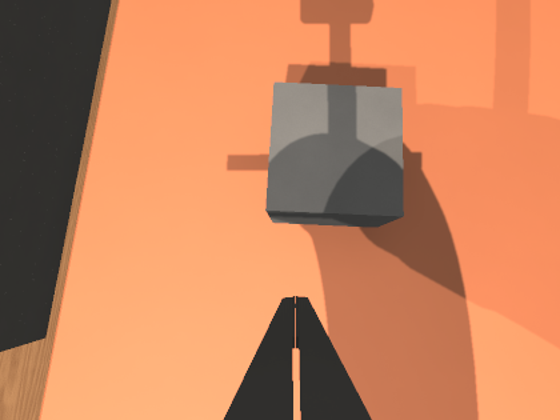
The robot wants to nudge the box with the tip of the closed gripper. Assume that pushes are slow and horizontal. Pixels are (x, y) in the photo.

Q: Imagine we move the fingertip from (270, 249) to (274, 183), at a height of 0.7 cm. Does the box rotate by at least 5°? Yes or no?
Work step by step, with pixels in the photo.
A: In the photo, it goes mostly up.
The center of mass is at (330, 162). Projected to the push's height, it's at (327, 172).
The push's line passes left of the center of mass.
Pushing up, left of the center of mass, turns it clockwise.
Answer: Yes
